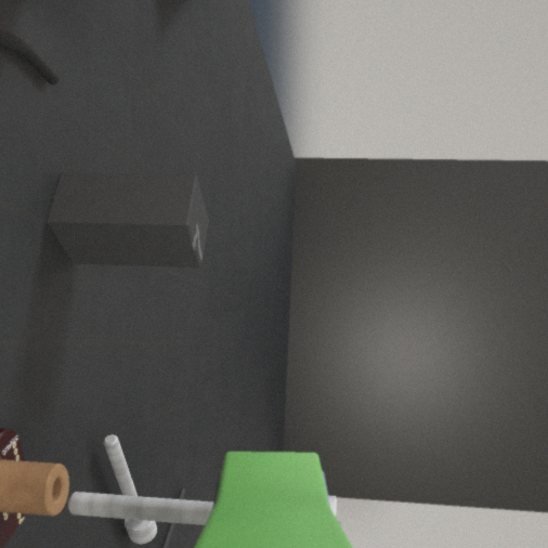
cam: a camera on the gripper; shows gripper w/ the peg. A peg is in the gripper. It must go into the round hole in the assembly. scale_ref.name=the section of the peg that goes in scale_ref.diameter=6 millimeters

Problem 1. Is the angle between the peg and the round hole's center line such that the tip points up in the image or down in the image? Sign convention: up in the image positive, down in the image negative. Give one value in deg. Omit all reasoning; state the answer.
0
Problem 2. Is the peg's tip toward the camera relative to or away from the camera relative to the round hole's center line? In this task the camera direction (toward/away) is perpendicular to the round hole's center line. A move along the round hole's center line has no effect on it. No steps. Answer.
Toward
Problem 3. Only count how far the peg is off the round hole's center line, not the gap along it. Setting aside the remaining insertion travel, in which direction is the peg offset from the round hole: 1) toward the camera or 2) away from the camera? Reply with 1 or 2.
1
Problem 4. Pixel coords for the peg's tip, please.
[71, 502]
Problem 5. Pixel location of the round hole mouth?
[58, 489]
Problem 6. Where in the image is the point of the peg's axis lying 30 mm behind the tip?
[182, 511]
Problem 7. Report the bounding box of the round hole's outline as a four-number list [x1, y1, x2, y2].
[53, 478, 63, 501]
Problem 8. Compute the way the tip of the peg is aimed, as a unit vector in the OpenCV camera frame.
[-0.99, -0.05, 0.11]
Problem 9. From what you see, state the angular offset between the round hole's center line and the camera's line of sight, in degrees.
66°
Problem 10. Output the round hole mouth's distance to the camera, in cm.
18.5 cm
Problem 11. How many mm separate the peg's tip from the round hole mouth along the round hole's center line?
6.4 mm
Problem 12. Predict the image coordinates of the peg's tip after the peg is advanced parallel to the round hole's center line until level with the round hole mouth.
[48, 501]
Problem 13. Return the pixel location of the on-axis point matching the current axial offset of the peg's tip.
[80, 491]
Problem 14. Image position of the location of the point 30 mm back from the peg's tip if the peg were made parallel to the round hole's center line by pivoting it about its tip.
[182, 511]
